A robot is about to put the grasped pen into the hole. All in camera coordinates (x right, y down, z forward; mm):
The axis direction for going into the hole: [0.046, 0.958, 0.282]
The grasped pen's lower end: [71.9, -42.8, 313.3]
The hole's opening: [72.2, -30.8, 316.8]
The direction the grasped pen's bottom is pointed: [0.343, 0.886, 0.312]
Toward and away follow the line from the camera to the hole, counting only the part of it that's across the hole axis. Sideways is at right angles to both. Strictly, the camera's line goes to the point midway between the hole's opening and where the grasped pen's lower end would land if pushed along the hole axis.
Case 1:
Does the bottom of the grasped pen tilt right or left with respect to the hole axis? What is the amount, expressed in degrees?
16° right
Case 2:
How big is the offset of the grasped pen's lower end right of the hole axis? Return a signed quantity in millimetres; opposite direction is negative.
0.2
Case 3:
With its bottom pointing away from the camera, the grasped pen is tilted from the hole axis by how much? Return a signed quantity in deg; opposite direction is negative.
7
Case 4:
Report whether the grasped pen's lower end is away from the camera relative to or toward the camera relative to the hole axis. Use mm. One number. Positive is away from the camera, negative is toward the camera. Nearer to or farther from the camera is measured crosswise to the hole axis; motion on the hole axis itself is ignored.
0.1
